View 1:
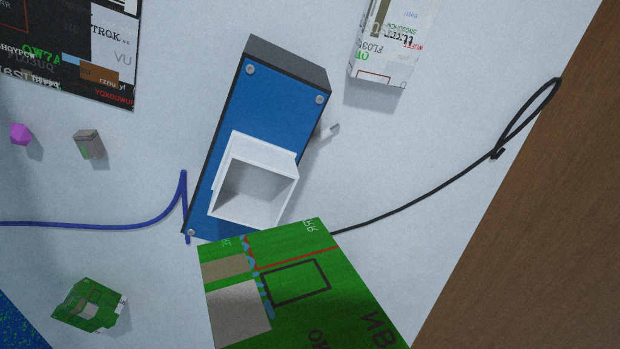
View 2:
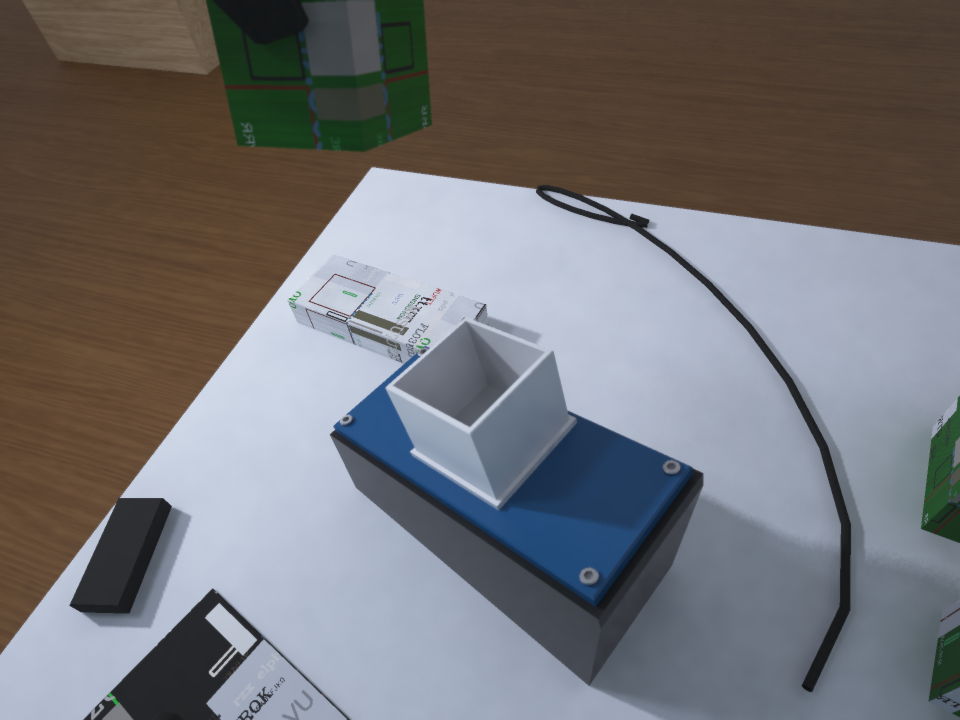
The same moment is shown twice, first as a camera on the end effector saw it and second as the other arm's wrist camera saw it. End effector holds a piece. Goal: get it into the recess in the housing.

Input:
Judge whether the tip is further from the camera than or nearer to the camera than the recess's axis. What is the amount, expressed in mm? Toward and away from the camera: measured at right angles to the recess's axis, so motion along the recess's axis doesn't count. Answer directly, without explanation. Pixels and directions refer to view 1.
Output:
18.9 mm nearer

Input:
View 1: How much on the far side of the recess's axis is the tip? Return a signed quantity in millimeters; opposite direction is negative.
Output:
-18.9

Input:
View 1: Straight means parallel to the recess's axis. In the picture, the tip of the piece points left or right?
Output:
left

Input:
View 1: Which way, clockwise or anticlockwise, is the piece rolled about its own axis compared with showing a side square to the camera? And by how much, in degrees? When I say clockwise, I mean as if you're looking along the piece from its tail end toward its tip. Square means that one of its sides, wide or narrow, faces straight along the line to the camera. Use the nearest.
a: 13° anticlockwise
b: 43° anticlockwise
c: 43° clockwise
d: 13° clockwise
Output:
d

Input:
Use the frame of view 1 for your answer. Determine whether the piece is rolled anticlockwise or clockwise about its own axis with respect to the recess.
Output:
anticlockwise

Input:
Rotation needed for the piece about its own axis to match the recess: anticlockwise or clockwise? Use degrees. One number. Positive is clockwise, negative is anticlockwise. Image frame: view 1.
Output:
23

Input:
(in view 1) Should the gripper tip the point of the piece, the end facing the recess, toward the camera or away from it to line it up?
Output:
Away from it

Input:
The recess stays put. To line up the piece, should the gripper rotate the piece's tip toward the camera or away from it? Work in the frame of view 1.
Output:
Rotate the tip 7° away from the camera.
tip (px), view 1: [262, 272]
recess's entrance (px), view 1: [253, 196]
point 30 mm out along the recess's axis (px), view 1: [252, 221]
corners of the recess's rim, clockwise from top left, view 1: [232, 157], [295, 179], [271, 230], [211, 213]
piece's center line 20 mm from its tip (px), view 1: [280, 318]
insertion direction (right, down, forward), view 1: [-0.15, -0.42, 0.90]
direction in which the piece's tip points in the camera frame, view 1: [-0.40, -0.51, 0.76]
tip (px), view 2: [339, 135]
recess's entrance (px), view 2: [467, 369]
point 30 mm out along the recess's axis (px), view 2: [445, 308]
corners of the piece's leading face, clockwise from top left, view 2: [237, 145], [320, 121], [432, 125], [364, 151]
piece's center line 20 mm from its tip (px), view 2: [329, 63]
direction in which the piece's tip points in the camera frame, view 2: [0.03, 0.87, 0.50]
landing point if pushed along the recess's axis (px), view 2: [430, 356]
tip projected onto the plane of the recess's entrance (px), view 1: [260, 170]

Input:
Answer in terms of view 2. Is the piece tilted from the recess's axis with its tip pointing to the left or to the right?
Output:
left

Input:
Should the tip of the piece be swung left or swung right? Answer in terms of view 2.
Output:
It should be swung right.

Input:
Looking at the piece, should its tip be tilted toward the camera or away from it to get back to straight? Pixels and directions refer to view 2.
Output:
away
